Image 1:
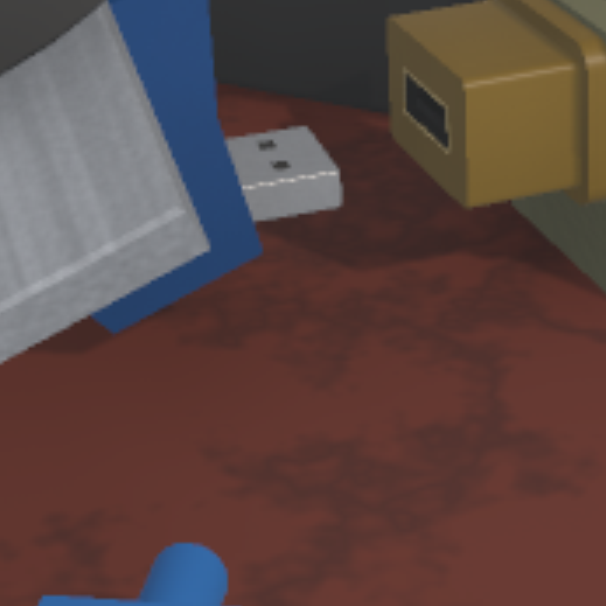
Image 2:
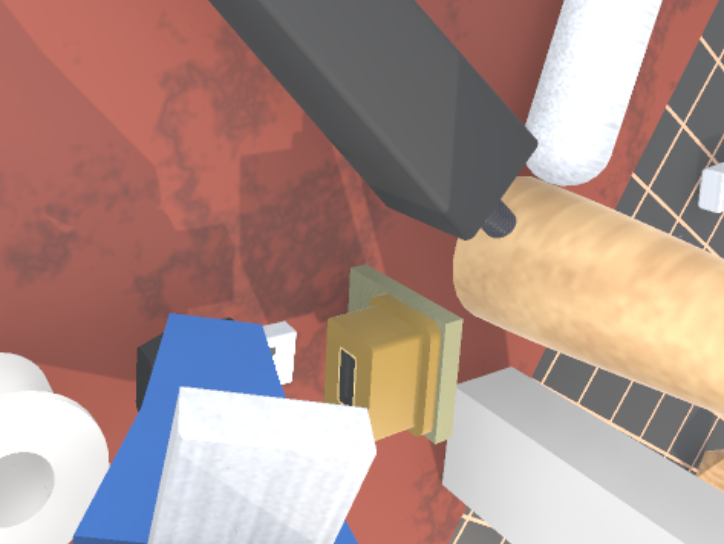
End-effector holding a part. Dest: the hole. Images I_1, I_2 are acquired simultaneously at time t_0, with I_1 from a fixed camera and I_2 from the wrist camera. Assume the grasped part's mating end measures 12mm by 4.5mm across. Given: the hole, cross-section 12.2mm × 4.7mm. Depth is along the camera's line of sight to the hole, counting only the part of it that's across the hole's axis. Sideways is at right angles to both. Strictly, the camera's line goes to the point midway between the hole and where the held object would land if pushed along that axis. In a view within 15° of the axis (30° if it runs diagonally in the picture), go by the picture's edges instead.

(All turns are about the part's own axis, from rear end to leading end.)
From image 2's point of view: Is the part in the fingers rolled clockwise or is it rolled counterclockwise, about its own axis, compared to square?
Counterclockwise
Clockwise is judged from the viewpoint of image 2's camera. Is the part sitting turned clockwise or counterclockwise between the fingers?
Counterclockwise
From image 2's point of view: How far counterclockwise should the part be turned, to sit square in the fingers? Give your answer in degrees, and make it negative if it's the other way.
-18
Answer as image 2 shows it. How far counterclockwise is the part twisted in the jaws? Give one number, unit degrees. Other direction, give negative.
18
